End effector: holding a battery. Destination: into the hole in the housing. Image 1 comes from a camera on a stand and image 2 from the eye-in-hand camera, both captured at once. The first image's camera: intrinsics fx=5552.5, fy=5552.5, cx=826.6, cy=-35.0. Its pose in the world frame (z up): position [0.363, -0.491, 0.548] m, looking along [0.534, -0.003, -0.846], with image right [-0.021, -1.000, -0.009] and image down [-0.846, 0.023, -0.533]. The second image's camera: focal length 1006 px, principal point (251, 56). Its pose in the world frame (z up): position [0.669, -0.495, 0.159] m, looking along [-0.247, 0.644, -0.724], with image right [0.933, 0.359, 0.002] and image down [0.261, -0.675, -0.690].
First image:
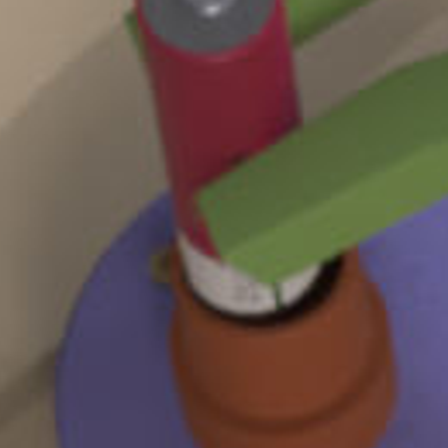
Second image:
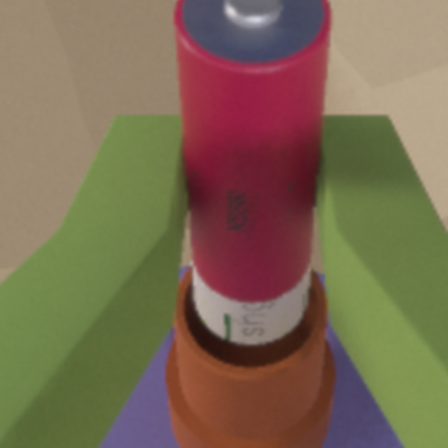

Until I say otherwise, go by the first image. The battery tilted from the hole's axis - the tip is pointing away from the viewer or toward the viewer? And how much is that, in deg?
0°

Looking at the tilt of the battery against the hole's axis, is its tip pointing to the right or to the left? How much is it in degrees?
Left, 1°

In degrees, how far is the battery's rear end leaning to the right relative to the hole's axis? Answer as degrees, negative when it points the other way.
1
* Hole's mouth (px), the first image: (263, 256)
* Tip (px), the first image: (252, 253)
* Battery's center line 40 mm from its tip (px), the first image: (217, 50)
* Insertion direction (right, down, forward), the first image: [0.01, 0.53, 0.85]
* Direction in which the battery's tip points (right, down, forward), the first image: [0.00, 0.54, 0.84]
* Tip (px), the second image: (251, 293)
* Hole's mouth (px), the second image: (250, 304)
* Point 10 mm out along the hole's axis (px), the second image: (250, 262)
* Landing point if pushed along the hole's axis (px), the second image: (251, 297)
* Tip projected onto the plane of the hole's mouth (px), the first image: (253, 259)

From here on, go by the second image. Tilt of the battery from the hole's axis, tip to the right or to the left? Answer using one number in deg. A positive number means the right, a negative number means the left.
0

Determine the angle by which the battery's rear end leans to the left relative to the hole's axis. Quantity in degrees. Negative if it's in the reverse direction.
0
